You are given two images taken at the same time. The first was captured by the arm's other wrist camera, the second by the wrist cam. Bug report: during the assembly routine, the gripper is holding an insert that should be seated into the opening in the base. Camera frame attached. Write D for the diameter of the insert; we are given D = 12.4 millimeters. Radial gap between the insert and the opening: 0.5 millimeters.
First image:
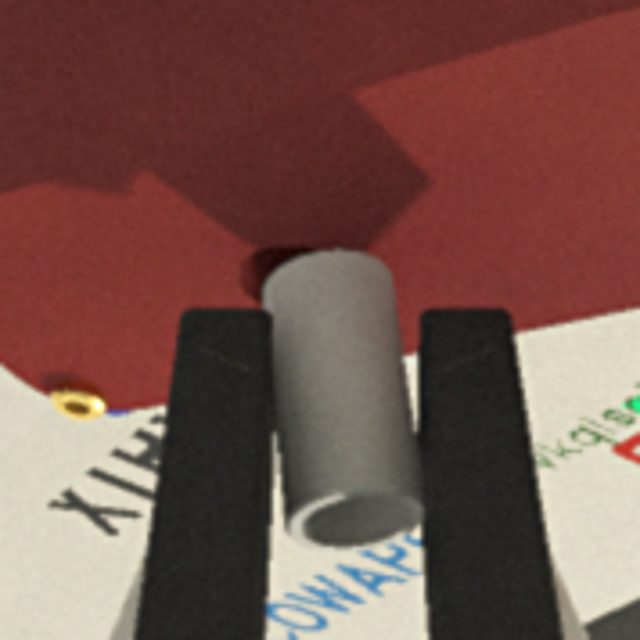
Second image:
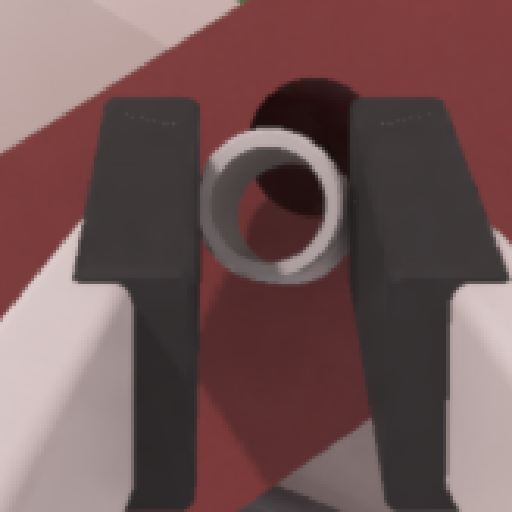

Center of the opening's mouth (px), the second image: (315, 146)
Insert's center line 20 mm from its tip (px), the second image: (270, 205)
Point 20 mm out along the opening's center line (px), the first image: (268, 476)
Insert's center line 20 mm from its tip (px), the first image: (353, 492)
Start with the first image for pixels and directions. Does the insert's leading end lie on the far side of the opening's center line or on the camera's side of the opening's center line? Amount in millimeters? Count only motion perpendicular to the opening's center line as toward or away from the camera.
Camera's side, 6.9 mm
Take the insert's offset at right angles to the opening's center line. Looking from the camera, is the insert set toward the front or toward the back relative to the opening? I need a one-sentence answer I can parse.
It is set toward the front.
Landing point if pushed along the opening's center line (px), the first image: (334, 250)
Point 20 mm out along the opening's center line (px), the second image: (358, 131)
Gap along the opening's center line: 4.1 mm
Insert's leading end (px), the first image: (328, 287)
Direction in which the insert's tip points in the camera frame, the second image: [0.11, 0.20, 0.97]
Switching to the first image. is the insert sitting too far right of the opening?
yes
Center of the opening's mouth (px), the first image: (302, 283)
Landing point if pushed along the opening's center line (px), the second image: (282, 217)
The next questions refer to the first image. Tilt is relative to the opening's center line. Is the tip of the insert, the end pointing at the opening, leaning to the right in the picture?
No
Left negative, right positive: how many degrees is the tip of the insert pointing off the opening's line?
-14°
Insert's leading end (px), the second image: (289, 215)
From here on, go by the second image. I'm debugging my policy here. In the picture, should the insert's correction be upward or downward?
Upward
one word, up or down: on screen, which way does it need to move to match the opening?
up
